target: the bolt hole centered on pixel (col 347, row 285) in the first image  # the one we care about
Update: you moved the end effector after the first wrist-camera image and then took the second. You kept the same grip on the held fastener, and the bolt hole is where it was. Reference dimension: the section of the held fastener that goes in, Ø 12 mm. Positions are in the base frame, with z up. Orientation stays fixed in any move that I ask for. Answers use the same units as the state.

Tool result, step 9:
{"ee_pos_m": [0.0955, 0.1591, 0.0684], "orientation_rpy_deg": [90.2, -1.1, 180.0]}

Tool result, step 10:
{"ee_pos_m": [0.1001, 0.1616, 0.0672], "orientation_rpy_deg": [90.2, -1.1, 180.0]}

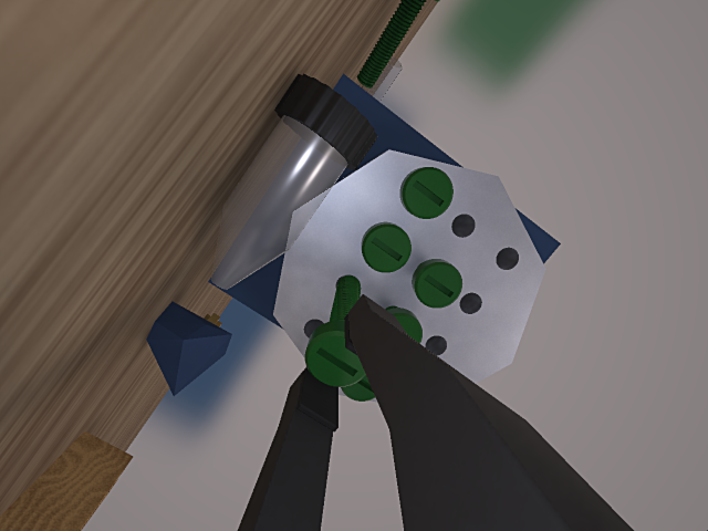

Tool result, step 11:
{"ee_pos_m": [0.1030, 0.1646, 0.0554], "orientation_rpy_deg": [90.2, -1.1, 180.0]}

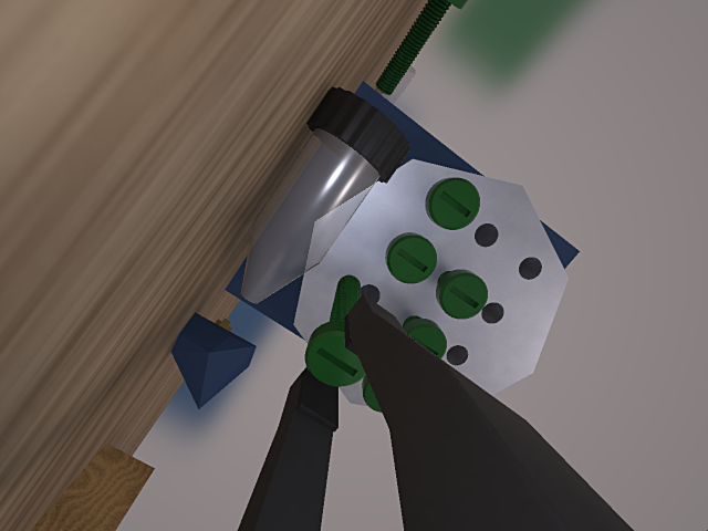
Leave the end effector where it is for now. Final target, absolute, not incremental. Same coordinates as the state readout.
[0.1030, 0.1646, 0.0554]

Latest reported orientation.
[90.2, -1.1, 180.0]
